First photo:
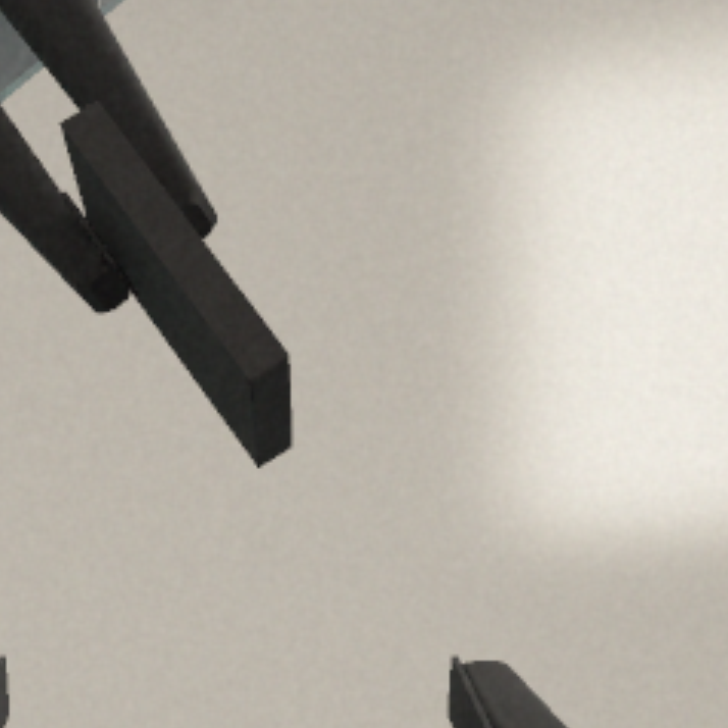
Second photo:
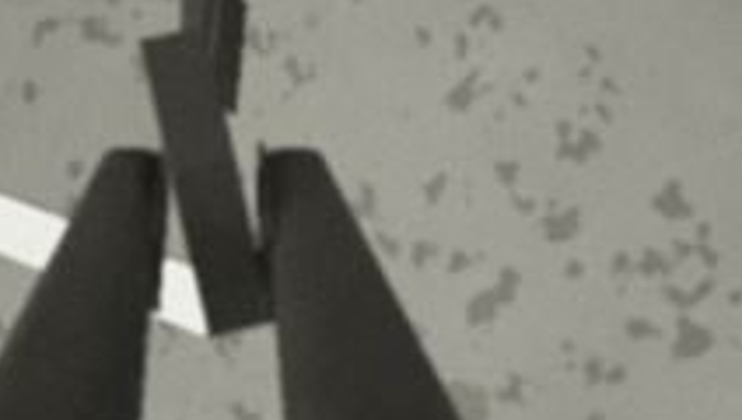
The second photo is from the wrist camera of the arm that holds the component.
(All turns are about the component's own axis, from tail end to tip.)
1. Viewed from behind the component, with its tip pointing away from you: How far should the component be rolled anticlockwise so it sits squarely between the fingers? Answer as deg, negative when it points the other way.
-13.2

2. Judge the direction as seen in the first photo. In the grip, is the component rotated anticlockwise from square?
No

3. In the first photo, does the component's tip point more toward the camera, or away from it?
Toward

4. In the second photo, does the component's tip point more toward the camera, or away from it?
Away

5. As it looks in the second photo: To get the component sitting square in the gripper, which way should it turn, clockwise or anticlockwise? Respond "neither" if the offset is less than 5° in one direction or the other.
Clockwise
